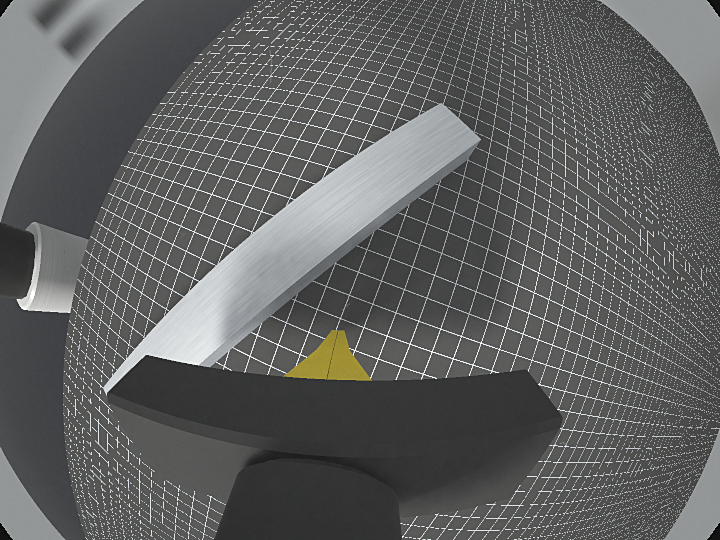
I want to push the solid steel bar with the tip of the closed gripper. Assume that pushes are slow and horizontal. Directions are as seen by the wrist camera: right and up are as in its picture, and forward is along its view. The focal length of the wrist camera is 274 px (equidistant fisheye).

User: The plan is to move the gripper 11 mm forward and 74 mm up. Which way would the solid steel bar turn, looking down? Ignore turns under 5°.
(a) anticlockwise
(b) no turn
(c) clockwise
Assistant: a

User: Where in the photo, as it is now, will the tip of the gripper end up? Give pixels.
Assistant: (340, 190)

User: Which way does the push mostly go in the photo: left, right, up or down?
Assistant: up

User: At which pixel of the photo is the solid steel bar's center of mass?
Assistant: (262, 276)

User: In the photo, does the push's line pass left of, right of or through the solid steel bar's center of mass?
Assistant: Right of it

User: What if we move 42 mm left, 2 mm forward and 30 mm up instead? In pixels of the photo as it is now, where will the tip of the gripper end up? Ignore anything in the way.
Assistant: (256, 273)

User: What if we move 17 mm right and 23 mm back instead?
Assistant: (376, 349)
